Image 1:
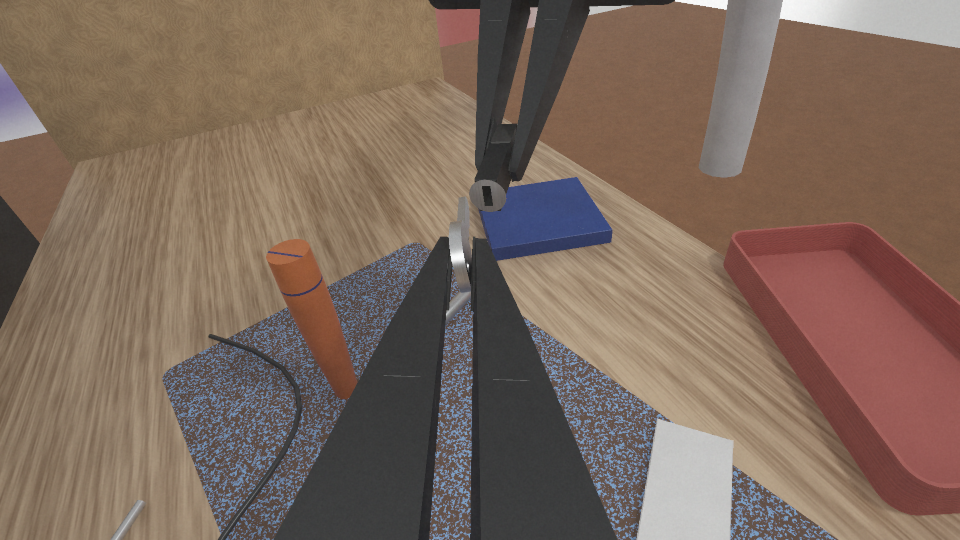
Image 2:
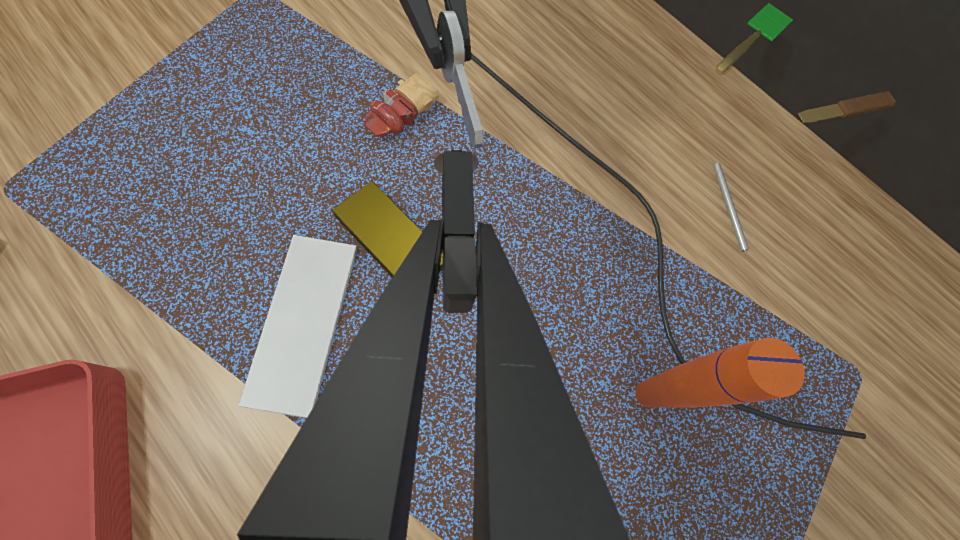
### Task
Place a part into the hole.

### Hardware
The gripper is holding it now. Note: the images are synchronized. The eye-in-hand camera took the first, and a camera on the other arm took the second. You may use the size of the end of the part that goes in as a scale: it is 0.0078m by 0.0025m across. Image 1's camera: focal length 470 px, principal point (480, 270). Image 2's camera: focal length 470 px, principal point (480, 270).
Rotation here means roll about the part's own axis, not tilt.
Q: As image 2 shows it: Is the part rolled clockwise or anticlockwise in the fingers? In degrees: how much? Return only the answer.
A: Clockwise, 14°
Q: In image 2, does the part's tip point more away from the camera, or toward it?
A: Toward
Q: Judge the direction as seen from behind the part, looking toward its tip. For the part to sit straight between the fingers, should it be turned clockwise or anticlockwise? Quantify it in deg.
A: Clockwise, 14°
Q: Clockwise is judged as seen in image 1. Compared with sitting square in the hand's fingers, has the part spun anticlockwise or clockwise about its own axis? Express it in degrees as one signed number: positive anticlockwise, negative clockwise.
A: 14
